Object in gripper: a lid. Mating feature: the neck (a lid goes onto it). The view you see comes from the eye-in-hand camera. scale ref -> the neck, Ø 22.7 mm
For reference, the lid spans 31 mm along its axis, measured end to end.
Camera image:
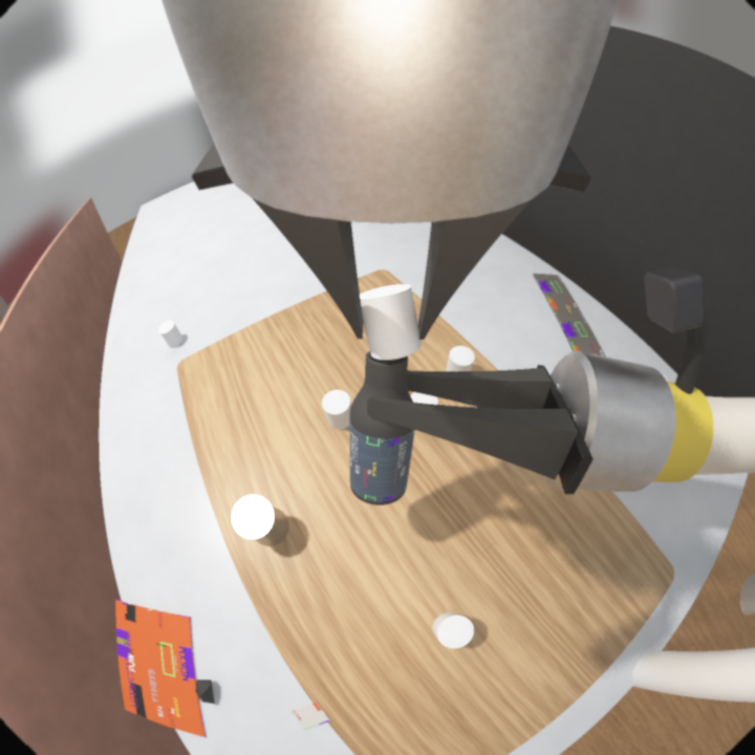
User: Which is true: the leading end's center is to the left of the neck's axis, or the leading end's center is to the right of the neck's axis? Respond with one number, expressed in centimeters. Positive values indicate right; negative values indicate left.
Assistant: +0.5
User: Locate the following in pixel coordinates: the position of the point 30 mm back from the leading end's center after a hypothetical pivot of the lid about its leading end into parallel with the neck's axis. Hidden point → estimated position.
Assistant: (400, 292)
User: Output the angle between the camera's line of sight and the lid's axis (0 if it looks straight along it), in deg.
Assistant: 70°
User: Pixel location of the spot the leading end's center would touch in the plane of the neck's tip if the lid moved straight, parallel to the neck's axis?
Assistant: (395, 356)
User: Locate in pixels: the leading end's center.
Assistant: (396, 349)
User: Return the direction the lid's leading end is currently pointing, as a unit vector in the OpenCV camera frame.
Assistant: [0.21, 0.90, 0.39]
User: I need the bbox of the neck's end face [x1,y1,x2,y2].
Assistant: [366, 348, 407, 364]
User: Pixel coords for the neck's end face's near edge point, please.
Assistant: (386, 364)
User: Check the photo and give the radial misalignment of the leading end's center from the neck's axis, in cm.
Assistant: 0.5 cm
